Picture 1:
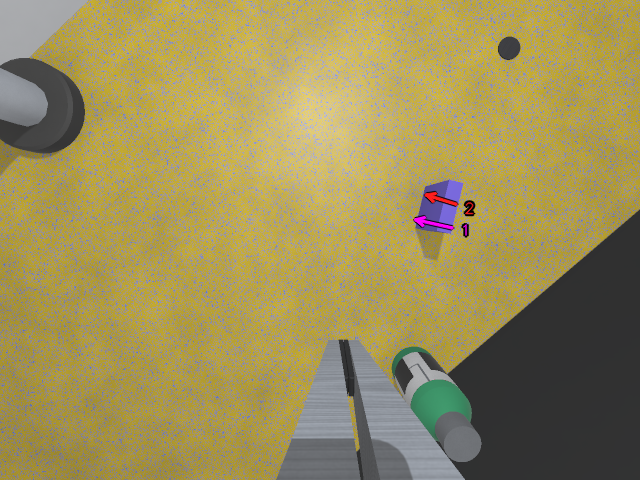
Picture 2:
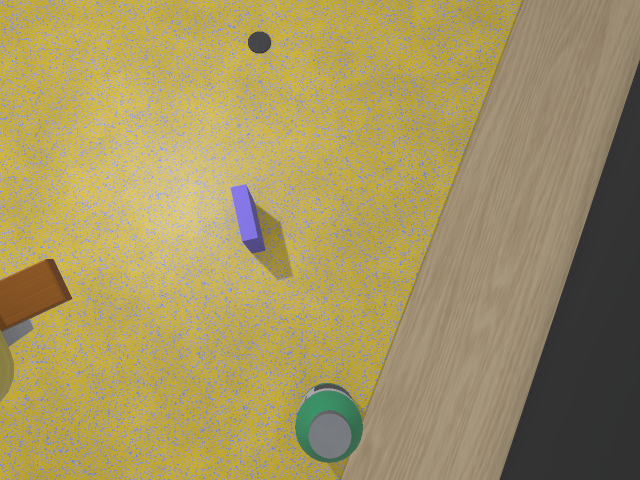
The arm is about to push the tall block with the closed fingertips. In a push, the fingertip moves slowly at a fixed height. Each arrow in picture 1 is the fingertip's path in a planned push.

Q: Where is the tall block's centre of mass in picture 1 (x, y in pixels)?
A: (436, 207)
